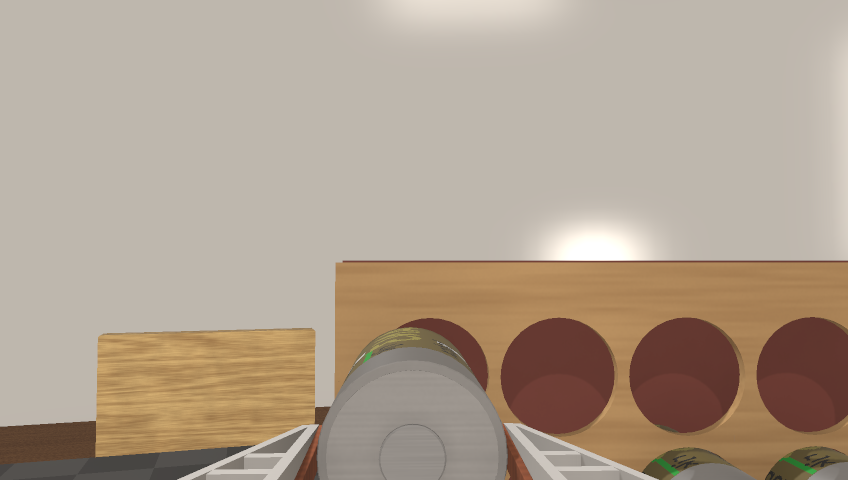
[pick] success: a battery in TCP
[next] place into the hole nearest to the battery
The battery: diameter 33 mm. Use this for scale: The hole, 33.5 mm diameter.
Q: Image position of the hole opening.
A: (430, 377)
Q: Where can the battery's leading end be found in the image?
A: (410, 389)
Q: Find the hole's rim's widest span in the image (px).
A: 120 px
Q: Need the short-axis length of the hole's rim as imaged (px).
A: 118 px
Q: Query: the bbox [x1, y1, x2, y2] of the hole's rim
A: [371, 318, 488, 437]
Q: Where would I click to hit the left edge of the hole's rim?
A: (370, 377)
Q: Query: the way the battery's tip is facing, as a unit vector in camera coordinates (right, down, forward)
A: [-0.03, 0.04, 1.00]
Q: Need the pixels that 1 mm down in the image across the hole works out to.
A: 3.6
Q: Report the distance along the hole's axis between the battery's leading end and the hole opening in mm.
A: Can't tell exactly when looking along the axis: about 3 to 23 mm. A side view would settle it.
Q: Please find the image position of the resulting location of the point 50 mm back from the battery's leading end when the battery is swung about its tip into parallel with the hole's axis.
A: (412, 439)
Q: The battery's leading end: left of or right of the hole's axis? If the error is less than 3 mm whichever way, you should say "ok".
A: left
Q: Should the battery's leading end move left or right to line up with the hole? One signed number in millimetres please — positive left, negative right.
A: -6
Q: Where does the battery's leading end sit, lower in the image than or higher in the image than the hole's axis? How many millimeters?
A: lower, 1 mm
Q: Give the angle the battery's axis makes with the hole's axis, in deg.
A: 0°
